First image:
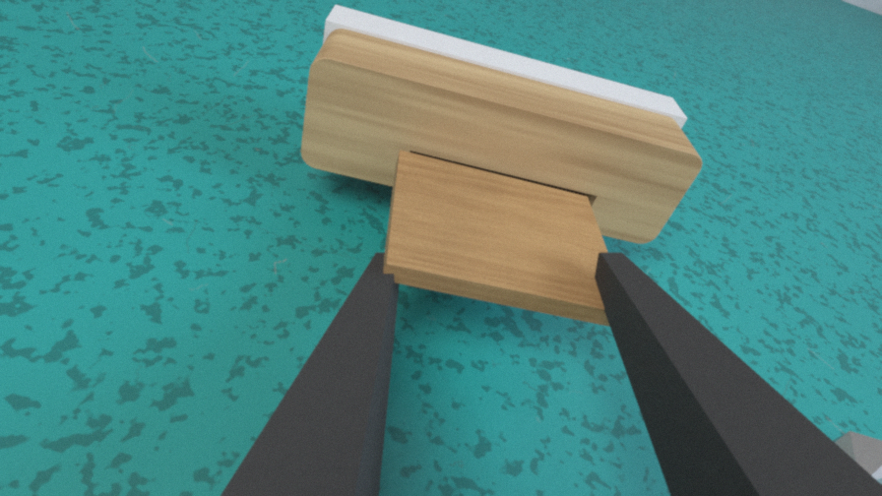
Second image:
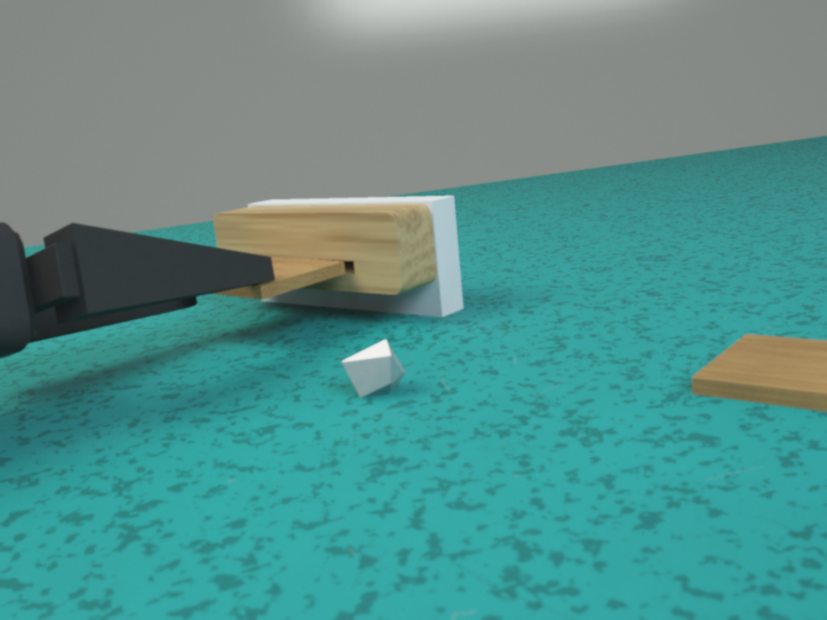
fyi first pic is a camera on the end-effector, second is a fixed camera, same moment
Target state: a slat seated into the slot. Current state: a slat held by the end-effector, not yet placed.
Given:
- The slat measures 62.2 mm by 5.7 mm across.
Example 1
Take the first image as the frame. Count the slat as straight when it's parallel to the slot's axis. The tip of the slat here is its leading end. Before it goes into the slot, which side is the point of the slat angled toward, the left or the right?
It's angled toward the left.
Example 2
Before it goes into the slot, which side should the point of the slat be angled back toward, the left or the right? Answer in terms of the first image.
It should be angled back toward the right.
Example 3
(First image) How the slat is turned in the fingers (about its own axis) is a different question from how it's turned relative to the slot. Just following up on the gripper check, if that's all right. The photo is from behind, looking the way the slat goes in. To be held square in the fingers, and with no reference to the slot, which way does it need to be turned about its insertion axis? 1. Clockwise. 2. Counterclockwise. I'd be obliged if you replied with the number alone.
2
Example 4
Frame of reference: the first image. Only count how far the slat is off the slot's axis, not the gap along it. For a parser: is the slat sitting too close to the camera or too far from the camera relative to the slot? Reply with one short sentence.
It is too close to the camera.
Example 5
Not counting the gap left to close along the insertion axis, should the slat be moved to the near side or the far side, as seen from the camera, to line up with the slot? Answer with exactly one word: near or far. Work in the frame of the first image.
far
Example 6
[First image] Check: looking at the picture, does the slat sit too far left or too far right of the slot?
Too far left
